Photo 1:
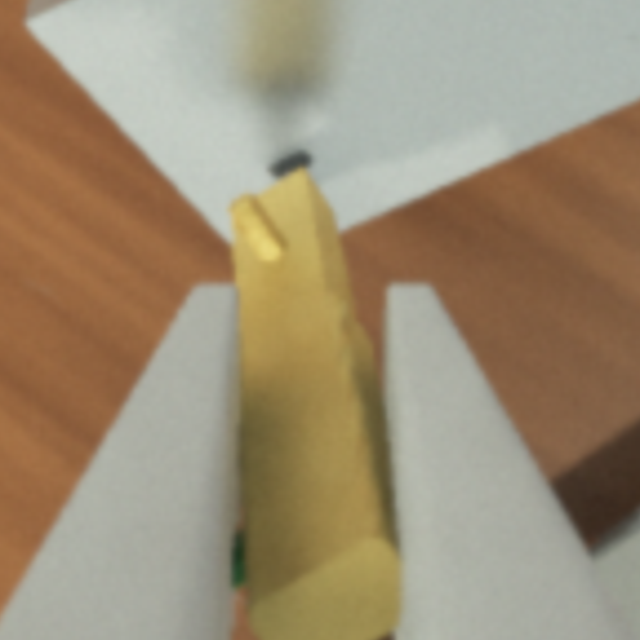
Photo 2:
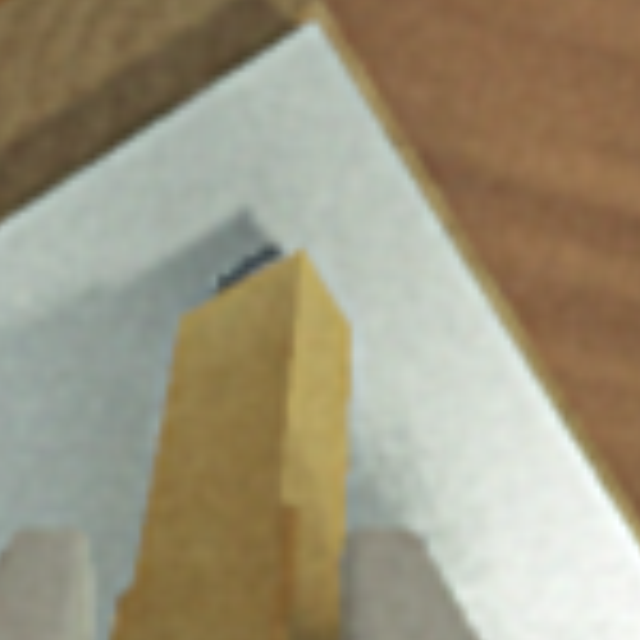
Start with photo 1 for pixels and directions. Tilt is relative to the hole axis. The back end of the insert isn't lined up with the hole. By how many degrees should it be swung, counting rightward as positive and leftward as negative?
-3°
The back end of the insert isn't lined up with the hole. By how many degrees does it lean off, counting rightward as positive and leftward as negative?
+3°
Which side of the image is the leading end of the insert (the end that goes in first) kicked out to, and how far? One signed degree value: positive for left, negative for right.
3°
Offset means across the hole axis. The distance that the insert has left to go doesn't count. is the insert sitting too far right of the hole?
no
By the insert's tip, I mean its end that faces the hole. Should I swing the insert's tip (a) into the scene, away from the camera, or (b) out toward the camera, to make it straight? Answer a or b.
b
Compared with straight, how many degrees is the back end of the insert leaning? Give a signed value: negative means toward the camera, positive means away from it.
-23°
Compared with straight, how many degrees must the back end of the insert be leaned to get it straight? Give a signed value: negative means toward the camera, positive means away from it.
+23°
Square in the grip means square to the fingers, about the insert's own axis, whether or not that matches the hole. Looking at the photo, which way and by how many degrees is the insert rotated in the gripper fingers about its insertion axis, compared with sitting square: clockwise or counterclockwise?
counterclockwise, 32°
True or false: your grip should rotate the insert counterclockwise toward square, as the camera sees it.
False
